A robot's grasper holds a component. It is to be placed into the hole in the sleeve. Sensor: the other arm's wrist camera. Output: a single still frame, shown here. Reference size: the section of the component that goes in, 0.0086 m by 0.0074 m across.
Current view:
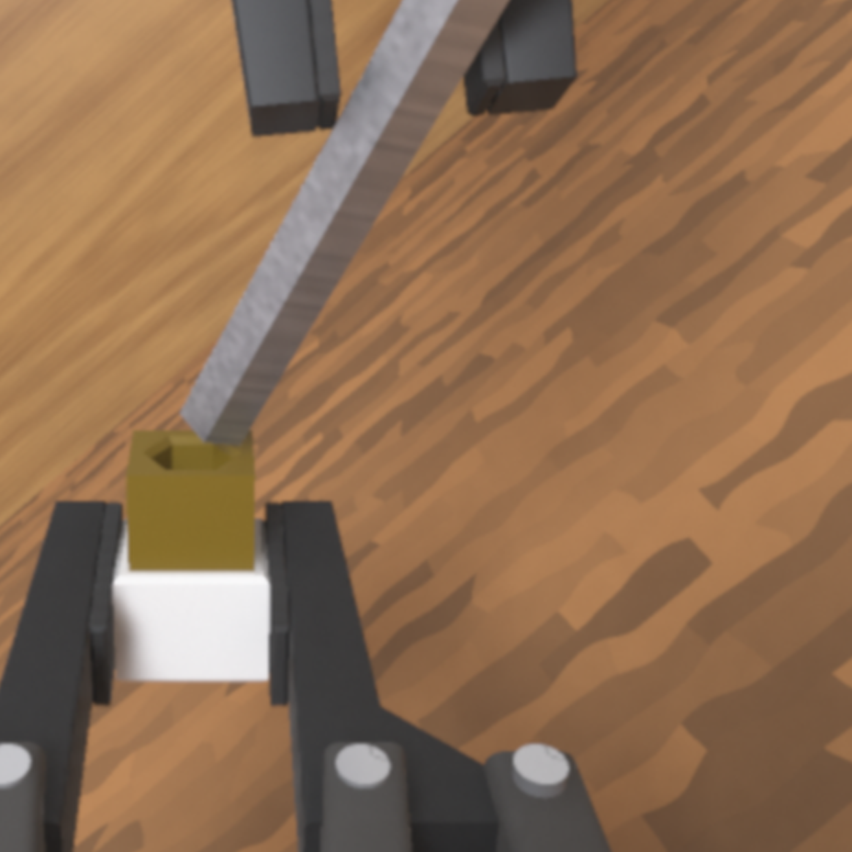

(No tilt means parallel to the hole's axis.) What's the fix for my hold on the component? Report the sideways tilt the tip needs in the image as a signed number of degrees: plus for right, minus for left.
21°
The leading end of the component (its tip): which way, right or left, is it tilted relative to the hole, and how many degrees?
Left, 21°
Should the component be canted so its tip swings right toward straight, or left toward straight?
Right
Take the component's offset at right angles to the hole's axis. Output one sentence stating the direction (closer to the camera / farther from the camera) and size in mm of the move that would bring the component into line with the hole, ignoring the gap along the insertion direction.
Move it 2 mm closer to the camera.
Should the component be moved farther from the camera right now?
No
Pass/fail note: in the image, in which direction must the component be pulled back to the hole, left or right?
Left
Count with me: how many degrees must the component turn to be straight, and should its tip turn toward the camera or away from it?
27 degrees, toward the camera.
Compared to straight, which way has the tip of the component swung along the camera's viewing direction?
Away from the camera
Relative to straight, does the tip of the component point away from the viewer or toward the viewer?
away
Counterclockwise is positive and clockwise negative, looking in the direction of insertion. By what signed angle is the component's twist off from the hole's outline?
+17°
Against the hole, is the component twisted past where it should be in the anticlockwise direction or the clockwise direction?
anticlockwise
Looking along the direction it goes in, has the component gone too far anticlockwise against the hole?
Yes
